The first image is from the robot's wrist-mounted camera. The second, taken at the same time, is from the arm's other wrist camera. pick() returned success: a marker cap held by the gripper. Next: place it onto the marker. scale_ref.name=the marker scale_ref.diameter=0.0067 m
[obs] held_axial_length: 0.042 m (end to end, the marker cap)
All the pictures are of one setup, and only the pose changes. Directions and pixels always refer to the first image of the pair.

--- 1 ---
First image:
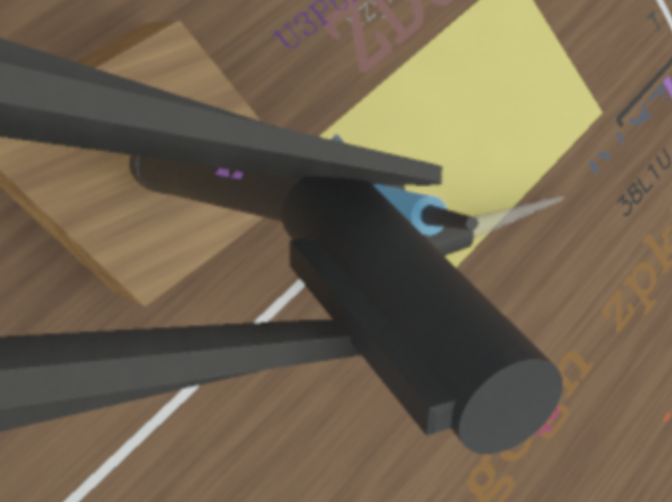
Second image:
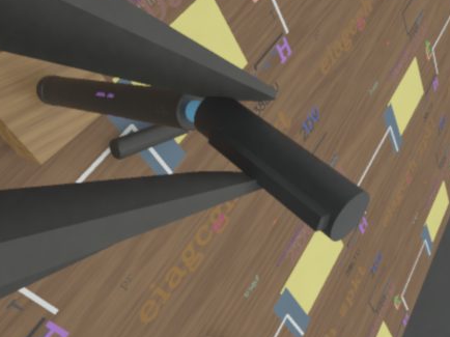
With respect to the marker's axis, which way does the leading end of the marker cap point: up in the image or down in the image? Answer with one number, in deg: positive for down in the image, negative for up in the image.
-21.3

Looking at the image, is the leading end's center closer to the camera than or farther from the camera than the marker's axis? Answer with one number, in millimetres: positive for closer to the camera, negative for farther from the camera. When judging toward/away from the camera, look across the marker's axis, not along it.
+23
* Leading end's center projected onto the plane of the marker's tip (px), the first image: (310, 203)

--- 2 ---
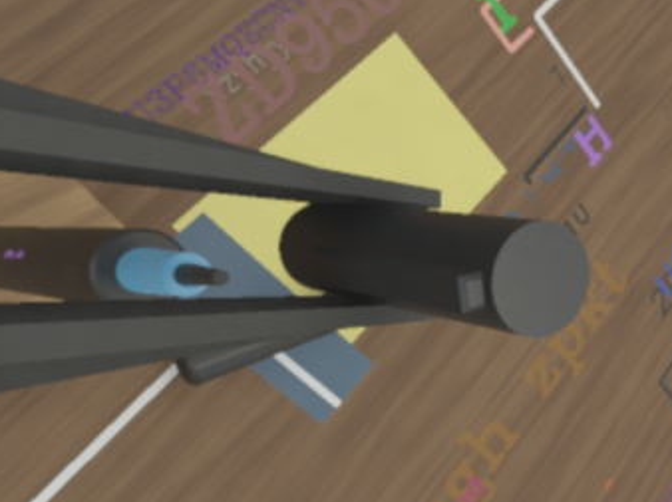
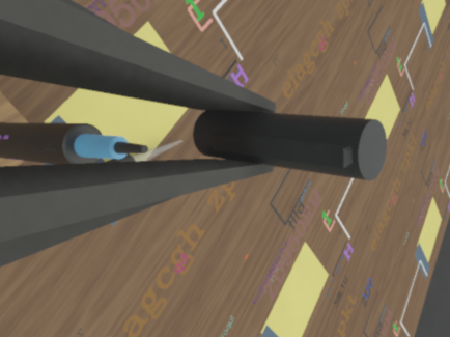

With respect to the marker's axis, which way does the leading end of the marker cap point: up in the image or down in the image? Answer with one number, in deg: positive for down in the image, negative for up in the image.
-3.3

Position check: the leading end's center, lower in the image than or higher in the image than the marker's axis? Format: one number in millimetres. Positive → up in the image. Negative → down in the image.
+5

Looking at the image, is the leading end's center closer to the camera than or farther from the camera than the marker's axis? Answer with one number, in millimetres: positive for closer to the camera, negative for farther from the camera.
-4
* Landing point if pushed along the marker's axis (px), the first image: (256, 243)

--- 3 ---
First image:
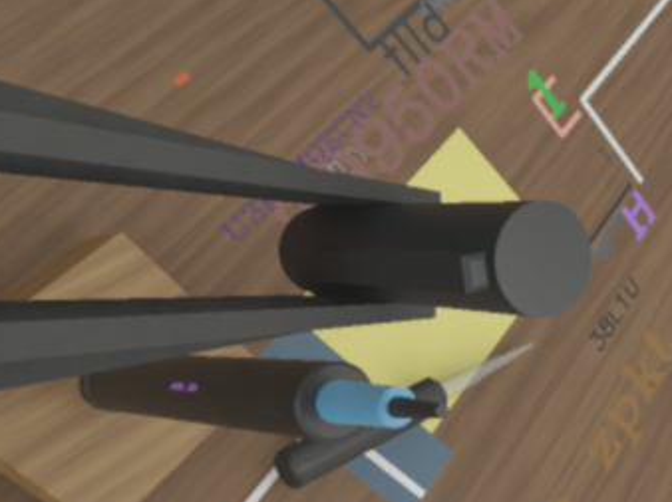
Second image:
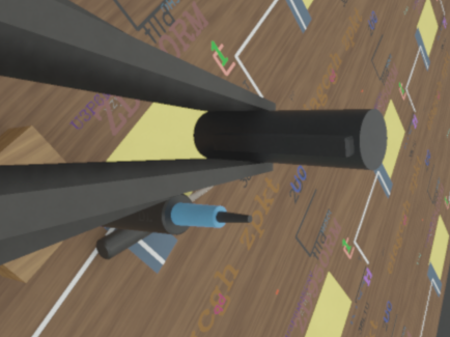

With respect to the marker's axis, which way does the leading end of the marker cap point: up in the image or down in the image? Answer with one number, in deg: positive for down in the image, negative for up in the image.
-4.2

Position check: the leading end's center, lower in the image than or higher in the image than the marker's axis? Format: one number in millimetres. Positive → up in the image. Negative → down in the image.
+21

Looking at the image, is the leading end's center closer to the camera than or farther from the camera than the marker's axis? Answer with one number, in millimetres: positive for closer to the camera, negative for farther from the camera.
+20
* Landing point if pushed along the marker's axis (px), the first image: (308, 251)

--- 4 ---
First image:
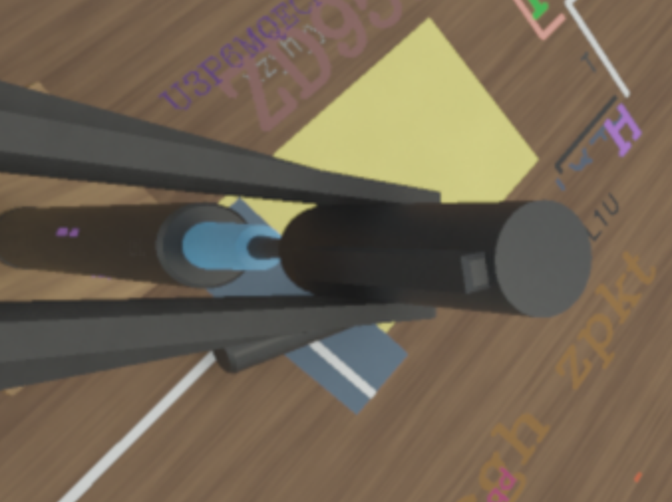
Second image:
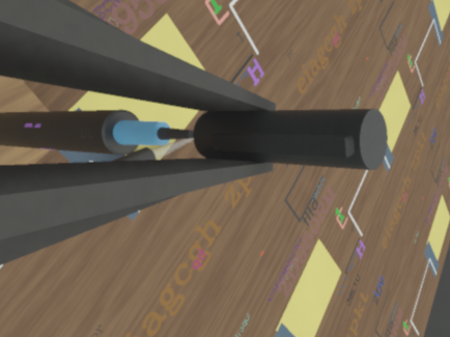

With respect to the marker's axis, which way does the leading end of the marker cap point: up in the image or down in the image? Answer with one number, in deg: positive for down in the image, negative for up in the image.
0.0

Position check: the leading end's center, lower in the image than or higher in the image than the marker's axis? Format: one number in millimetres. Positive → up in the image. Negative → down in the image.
0

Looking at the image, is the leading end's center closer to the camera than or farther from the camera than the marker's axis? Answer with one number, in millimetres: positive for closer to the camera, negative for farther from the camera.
0
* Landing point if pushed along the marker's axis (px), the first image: (300, 249)

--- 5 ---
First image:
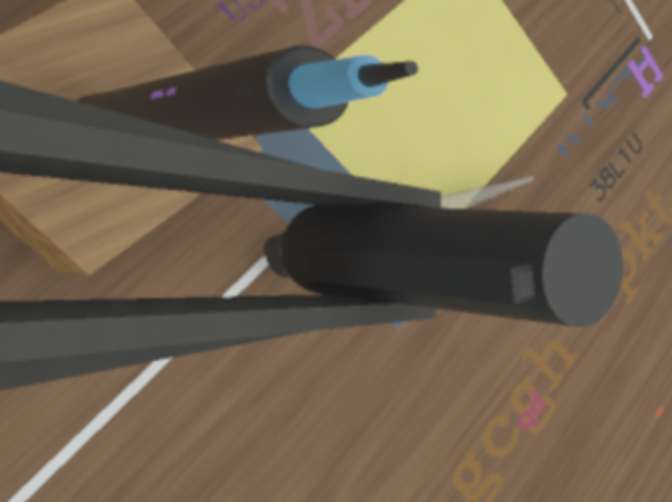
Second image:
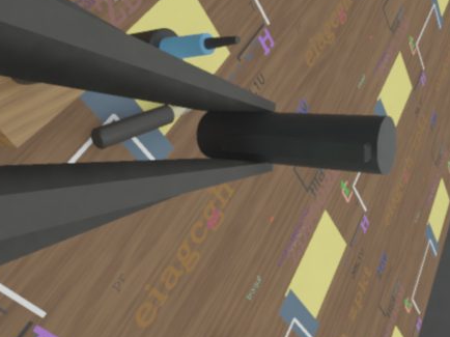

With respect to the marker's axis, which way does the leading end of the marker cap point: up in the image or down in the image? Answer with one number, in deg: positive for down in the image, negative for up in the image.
-2.7

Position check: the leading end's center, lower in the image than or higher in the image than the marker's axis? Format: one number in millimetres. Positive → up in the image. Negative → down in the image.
-22

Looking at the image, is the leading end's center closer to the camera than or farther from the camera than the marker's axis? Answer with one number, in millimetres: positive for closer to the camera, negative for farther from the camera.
+18
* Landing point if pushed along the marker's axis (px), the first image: (303, 247)
